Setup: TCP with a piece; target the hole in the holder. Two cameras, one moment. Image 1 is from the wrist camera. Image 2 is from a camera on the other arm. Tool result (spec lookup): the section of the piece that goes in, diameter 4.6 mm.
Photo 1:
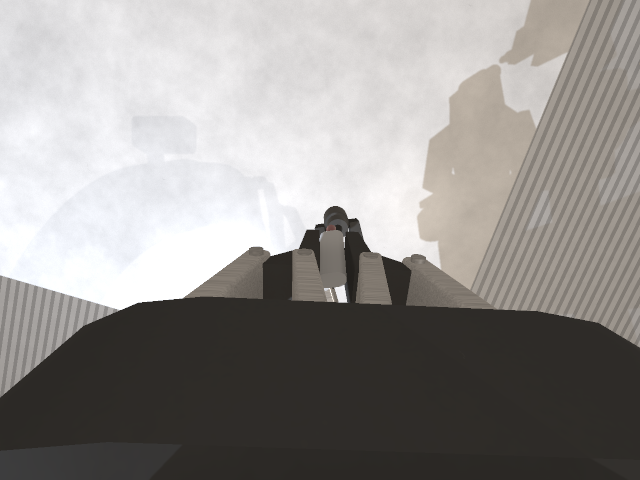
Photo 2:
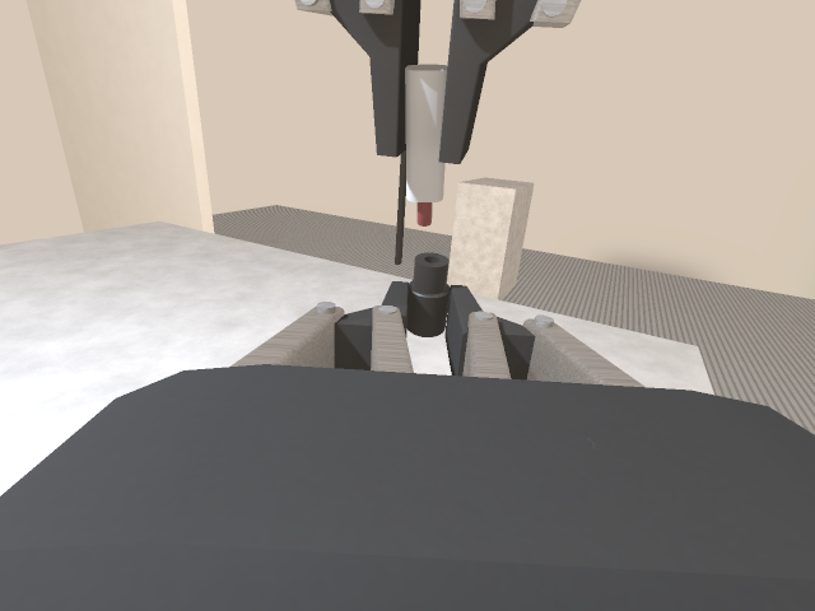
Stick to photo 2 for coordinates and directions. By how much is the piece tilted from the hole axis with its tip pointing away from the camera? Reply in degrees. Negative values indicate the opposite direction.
+10

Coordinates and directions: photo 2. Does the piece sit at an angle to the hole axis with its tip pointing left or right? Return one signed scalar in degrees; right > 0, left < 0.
+3

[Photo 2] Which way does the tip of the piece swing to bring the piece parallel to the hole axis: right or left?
left

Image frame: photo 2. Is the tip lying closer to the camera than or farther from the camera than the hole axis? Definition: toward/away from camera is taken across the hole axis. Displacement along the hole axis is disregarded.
farther

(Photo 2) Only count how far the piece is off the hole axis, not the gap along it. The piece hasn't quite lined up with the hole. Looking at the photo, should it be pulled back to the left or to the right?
It should be pulled back to the right.

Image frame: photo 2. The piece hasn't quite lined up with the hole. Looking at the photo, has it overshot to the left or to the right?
It has overshot to the left.
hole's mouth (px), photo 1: (337, 229)
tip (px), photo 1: (331, 228)
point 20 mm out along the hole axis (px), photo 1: (340, 241)
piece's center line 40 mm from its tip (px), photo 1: (332, 277)
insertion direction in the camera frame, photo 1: [-0.01, -0.31, 0.95]
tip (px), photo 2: (424, 222)
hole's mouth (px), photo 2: (431, 259)
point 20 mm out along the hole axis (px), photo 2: (438, 195)
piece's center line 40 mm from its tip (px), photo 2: (427, 75)
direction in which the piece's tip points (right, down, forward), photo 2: [0.01, 0.75, 0.66]
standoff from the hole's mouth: 10 mm
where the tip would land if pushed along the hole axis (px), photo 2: (421, 253)
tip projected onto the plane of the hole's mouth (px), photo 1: (330, 223)
